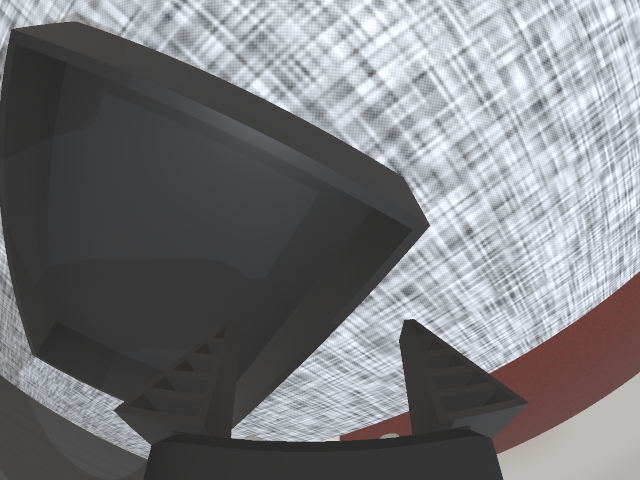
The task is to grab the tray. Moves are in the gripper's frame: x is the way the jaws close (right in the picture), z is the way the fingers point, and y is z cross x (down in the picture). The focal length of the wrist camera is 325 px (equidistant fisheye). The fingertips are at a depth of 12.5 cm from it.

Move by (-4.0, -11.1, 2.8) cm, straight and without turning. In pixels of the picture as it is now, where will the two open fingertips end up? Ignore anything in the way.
(109, 45) and (293, 14)

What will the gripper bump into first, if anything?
The tray

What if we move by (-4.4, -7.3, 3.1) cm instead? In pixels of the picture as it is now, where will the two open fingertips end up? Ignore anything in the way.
(120, 140) and (284, 124)

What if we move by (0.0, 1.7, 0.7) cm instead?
(247, 344) and (392, 341)
